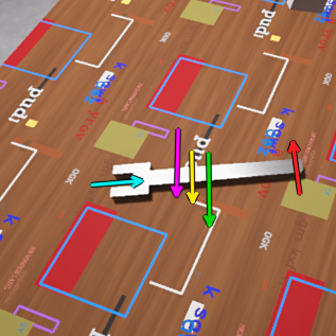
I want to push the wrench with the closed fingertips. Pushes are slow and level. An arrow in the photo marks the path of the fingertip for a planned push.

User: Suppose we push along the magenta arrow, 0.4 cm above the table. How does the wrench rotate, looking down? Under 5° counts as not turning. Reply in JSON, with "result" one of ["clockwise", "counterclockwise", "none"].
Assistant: {"result": "counterclockwise"}
